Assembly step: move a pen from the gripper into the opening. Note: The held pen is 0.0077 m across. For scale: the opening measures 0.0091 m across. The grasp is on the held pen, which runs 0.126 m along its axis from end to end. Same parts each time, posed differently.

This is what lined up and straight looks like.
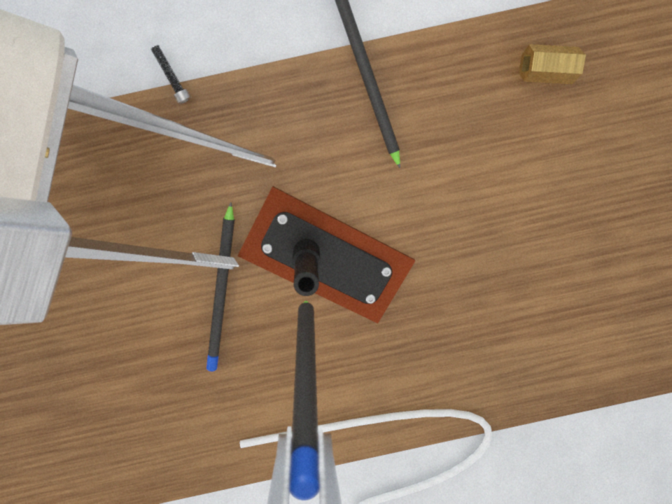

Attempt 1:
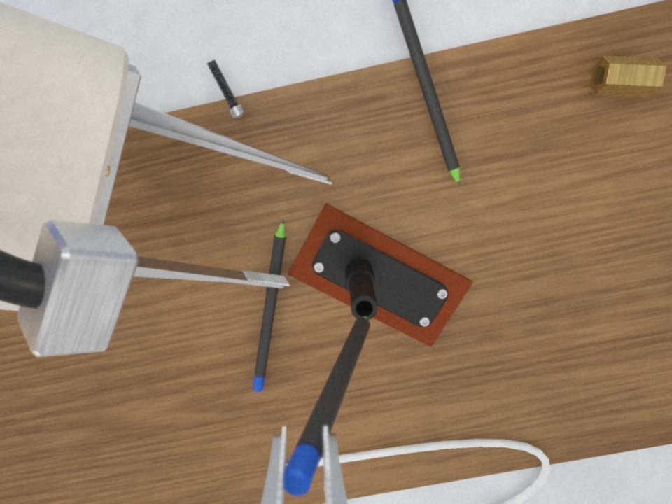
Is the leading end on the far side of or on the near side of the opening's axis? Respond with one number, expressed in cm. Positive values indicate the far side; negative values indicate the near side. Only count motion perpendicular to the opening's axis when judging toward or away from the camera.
0.01
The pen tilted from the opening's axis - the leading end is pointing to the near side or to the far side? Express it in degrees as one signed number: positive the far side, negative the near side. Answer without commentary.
5
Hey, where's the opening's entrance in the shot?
(364, 308)
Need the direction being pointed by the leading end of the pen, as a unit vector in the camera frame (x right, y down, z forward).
[0.20, -0.20, 0.96]
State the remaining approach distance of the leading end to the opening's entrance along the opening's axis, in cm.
1.07 cm

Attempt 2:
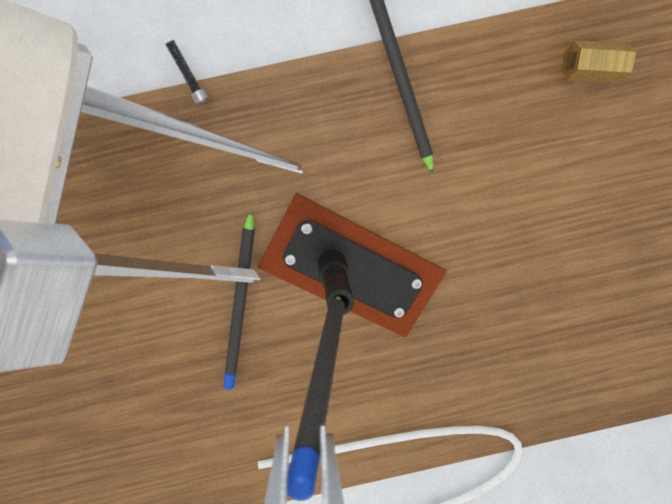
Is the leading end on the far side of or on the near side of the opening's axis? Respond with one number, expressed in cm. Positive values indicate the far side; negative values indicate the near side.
-0.39
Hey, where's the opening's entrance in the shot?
(340, 302)
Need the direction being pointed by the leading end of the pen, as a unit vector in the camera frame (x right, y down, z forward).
[0.08, -0.30, 0.95]
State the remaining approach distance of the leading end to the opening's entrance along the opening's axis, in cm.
0.12 cm

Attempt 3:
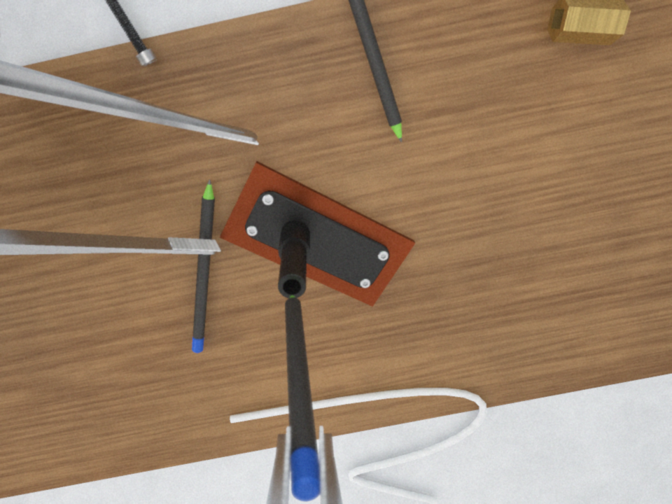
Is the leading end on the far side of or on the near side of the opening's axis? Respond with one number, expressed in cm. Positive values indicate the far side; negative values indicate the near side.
0.47
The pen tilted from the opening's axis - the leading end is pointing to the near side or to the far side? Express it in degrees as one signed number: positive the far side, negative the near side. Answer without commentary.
8
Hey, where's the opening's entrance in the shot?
(291, 287)
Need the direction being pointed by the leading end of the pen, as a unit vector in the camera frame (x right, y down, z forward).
[-0.12, -0.30, 0.95]
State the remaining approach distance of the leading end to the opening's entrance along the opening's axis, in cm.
0.02 cm
